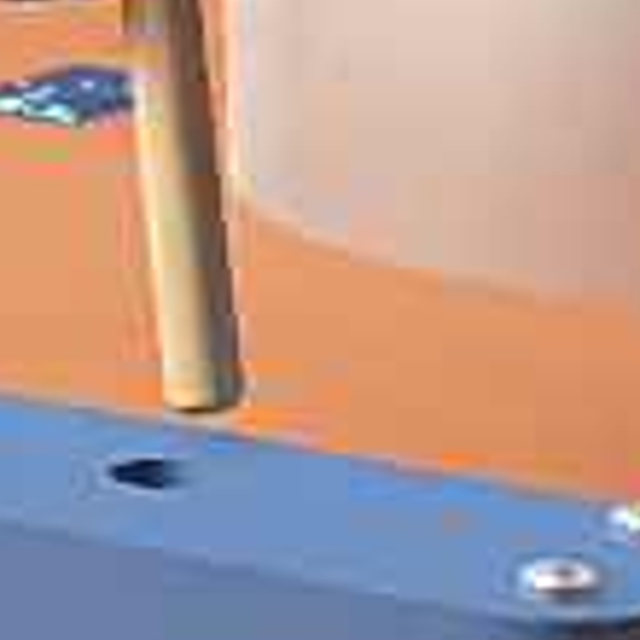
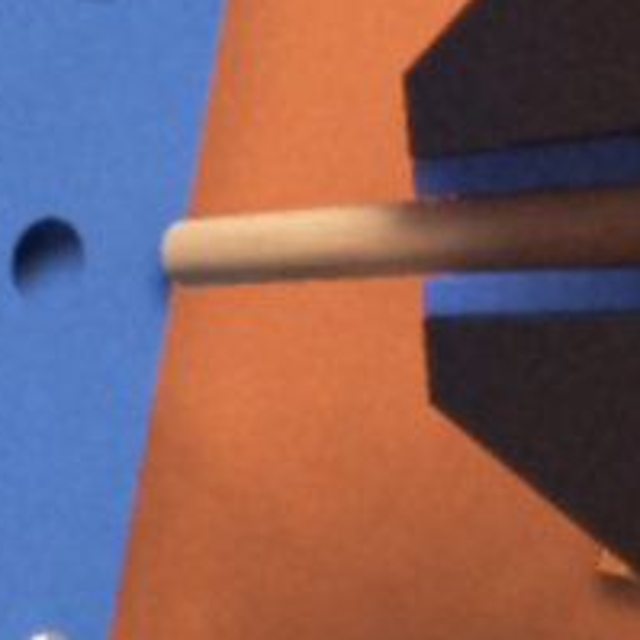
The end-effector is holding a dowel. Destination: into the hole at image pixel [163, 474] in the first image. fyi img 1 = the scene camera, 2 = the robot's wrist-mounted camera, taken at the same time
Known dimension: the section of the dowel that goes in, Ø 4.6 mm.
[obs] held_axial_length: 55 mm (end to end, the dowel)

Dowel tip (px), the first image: [207, 409]
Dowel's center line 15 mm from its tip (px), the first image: [179, 159]
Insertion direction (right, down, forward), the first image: [-0.04, 0.99, 0.16]
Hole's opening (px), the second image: [48, 262]
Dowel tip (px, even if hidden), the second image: [181, 254]
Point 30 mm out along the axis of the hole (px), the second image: [365, 335]
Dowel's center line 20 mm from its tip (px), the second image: [395, 239]
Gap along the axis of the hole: 1.4 mm
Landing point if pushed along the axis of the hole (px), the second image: [168, 251]
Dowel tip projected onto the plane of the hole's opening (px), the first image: [206, 431]
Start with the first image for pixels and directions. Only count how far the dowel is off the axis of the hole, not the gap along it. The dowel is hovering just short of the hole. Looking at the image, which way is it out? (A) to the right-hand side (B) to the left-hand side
A
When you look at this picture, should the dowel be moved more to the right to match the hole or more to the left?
left
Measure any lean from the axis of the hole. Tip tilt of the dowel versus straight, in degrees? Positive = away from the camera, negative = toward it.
-4°
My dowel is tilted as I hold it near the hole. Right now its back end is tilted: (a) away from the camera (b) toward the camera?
a
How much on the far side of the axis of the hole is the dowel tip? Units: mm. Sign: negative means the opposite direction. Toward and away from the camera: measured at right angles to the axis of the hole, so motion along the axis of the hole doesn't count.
10.0
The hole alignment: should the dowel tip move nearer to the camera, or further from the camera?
Nearer
